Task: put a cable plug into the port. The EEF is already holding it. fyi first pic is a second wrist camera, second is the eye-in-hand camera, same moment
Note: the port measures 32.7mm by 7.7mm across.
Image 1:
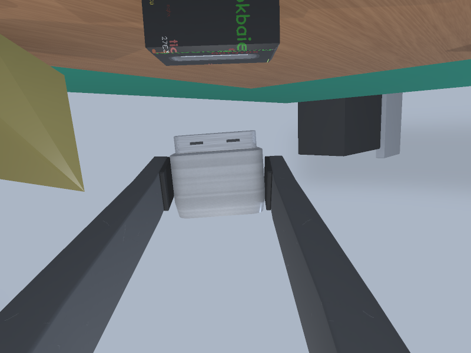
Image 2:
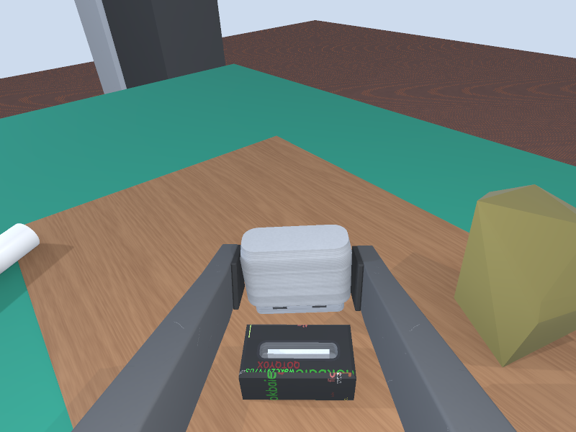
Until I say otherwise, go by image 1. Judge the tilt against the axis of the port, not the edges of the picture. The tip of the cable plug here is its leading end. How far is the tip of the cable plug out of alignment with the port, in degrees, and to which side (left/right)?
2.1 degrees, left
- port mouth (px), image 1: (214, 57)
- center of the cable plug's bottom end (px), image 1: (214, 133)
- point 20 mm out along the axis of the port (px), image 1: (216, 110)
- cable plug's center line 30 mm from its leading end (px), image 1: (221, 206)
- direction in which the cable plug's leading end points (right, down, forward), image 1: [-0.07, -0.98, -0.16]
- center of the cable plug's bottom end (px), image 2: (300, 305)
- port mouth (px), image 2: (298, 350)
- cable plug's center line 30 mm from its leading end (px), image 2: (295, 243)
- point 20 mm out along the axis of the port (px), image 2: (297, 319)
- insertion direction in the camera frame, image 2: [0.02, 0.81, 0.58]
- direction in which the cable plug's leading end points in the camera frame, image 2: [0.06, 0.81, 0.58]
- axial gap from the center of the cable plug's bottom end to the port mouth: 28.9 mm
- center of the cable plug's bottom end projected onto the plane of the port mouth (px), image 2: (301, 351)
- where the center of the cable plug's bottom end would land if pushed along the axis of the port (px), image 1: (211, 57)
